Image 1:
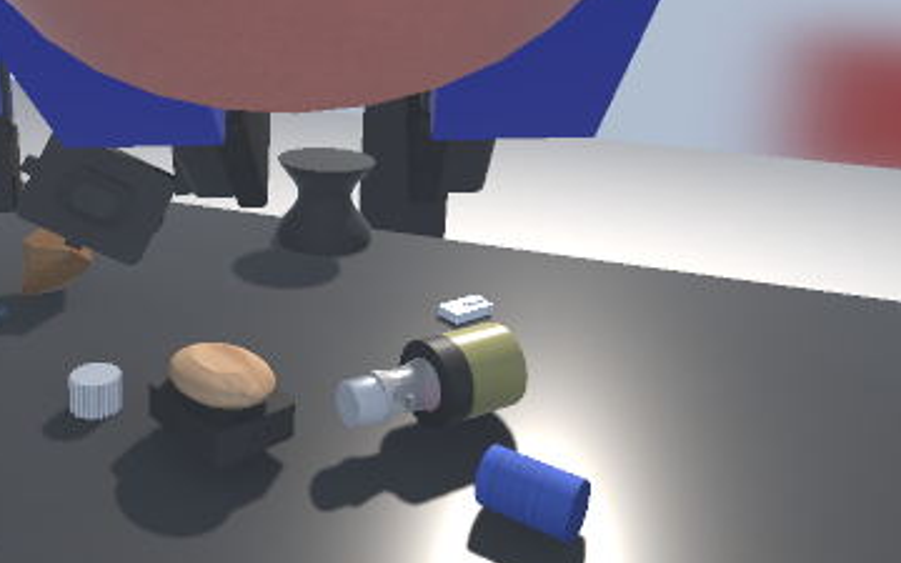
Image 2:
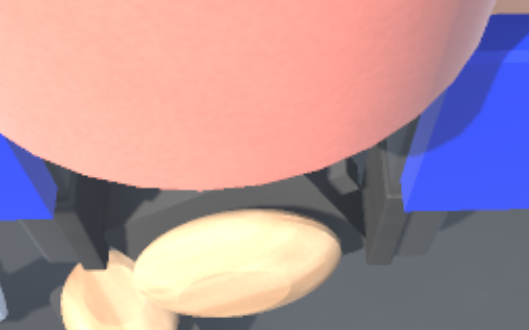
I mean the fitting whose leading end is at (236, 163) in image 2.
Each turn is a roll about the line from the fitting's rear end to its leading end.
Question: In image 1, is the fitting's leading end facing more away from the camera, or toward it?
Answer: toward

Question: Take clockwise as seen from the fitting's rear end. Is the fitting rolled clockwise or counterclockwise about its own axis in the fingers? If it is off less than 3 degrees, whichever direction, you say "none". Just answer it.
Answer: counterclockwise

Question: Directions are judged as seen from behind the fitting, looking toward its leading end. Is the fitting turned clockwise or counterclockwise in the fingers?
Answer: counterclockwise

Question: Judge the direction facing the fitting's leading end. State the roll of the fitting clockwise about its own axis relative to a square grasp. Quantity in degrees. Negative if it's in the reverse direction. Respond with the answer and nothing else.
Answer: 31
